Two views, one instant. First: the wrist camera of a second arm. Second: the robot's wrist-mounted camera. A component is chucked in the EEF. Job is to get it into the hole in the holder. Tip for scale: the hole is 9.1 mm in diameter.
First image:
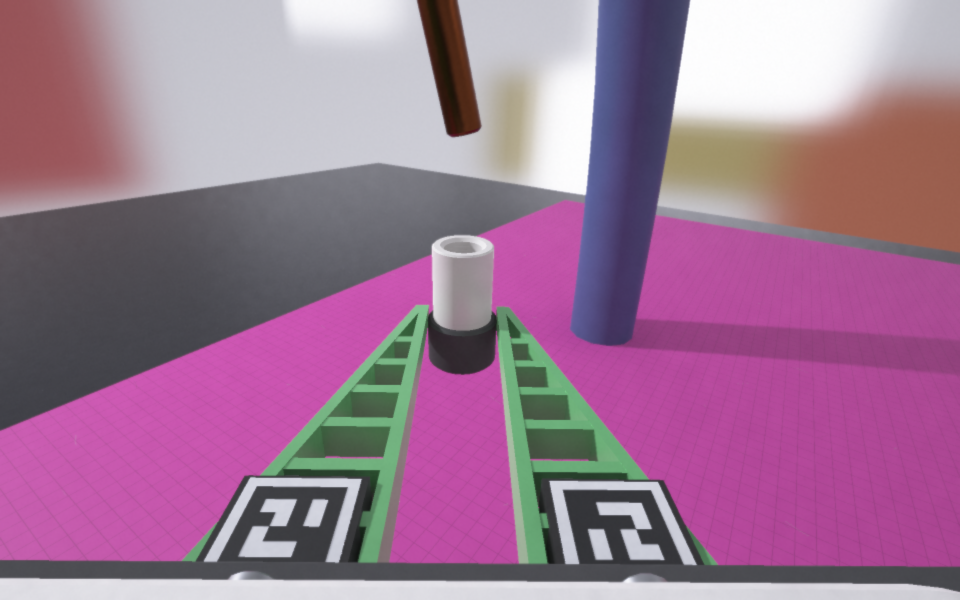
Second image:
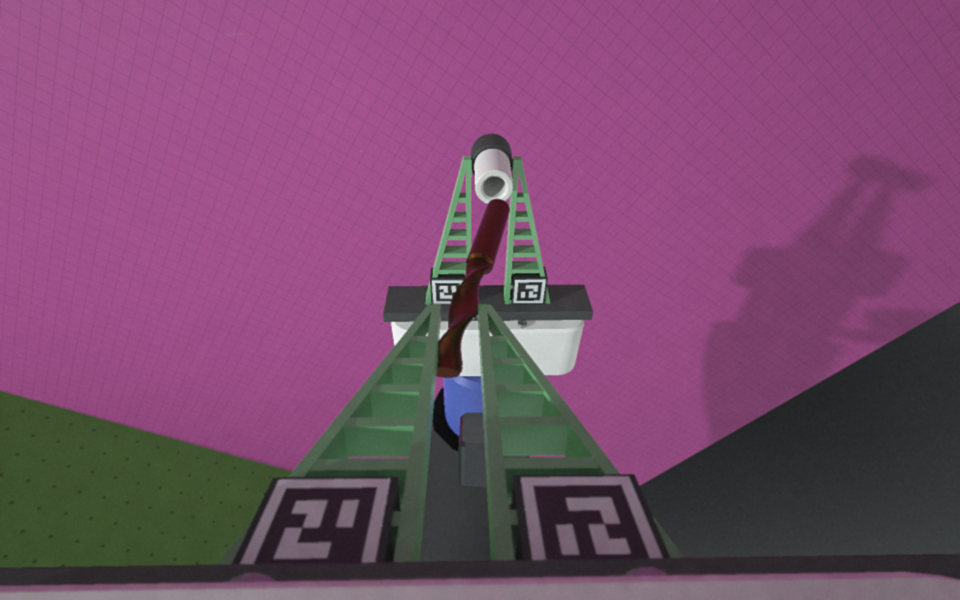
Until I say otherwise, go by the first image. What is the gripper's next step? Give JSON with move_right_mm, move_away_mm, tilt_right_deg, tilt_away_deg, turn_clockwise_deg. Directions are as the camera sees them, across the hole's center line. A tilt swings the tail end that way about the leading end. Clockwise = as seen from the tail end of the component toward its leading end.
{"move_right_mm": -0.1, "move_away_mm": -5.7, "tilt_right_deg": 13, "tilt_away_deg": 0, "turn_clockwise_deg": 0}
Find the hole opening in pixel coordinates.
(463, 244)
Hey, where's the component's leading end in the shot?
(465, 133)
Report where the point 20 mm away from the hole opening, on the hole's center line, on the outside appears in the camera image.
(464, 156)
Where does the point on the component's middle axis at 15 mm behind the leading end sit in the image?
(449, 59)
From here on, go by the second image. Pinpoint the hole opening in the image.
(494, 188)
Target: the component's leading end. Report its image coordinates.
(498, 208)
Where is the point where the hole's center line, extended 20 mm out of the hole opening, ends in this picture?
(497, 216)
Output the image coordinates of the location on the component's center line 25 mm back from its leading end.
(484, 250)
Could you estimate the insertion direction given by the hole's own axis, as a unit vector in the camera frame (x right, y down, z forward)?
[-0.02, -0.67, 0.74]
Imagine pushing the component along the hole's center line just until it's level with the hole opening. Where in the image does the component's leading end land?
(495, 174)
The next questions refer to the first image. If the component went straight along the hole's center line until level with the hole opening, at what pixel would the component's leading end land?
(463, 236)
